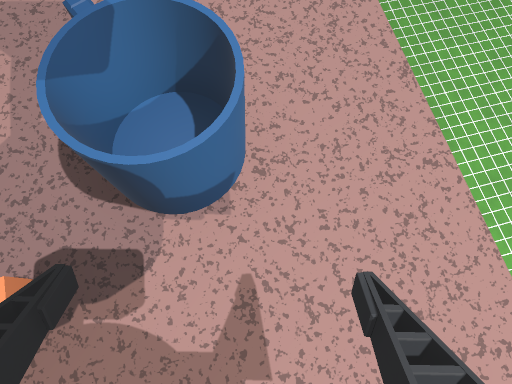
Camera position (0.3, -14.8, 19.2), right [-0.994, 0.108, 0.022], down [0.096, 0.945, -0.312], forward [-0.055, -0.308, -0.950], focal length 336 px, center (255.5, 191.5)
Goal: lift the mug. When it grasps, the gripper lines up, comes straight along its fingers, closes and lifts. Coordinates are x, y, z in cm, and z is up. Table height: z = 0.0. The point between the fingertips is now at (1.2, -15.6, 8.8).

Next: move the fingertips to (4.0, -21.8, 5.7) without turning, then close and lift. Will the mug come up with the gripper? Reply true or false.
false

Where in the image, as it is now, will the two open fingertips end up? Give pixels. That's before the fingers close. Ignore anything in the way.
(52, 144) and (241, 149)
